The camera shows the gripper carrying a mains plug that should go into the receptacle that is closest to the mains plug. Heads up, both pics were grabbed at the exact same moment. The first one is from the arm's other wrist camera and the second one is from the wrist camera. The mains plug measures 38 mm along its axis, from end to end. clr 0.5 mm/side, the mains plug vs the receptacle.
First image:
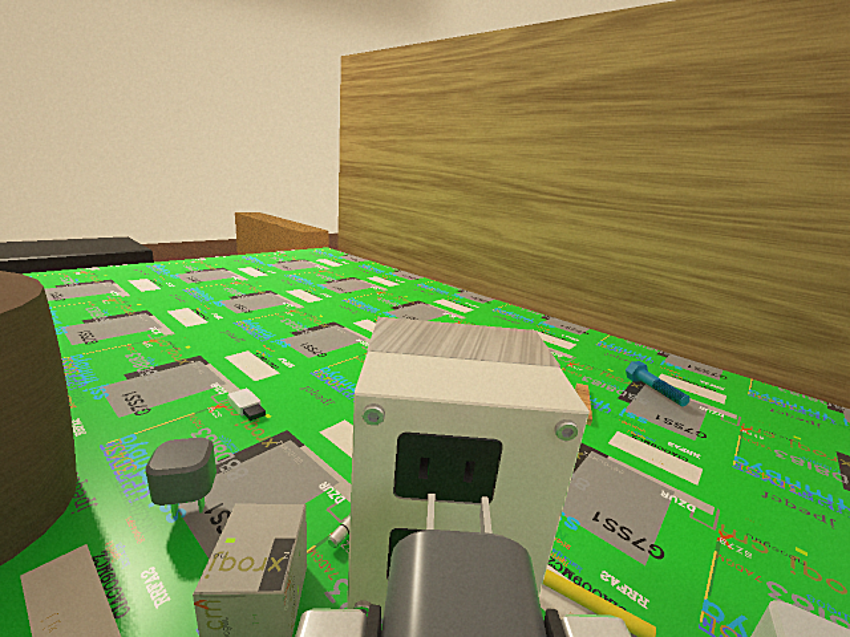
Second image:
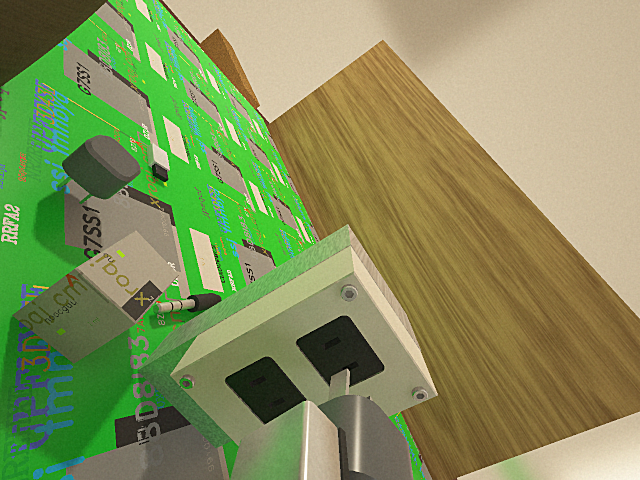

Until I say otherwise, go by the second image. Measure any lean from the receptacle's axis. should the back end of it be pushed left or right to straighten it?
right
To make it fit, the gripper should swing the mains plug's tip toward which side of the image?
Left
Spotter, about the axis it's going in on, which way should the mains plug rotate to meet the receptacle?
Clockwise
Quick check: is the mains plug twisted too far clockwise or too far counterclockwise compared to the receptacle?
counterclockwise
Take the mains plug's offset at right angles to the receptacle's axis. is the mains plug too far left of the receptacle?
no
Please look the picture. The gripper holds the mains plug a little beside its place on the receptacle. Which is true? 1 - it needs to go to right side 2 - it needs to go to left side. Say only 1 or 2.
2
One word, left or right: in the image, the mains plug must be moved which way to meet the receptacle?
left
